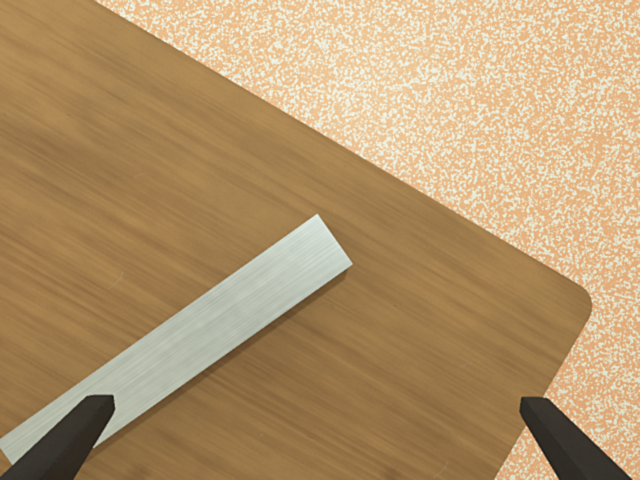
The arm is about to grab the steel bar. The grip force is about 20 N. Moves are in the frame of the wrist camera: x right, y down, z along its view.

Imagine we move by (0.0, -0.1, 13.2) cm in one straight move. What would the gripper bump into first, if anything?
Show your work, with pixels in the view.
Path of the gripper's tip: (317, 403) to (318, 315)
Height above the table: 14.6 cm to 1.3 cm
After 12.3 cm, a finger hits the steel bar at (217, 322).
Answer: The steel bar
